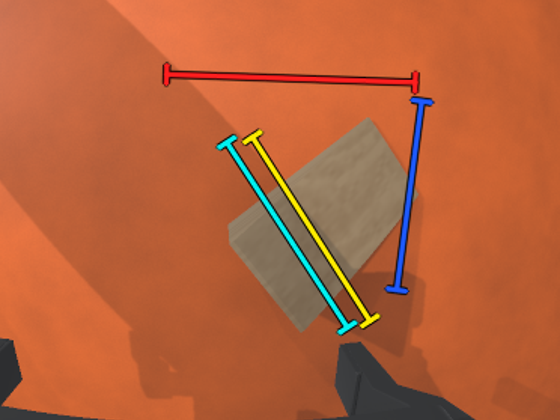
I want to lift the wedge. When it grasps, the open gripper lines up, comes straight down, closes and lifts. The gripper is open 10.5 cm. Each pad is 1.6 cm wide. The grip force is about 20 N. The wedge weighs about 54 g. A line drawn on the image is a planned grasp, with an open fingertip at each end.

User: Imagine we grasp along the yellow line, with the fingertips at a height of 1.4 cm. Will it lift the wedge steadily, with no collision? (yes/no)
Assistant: yes
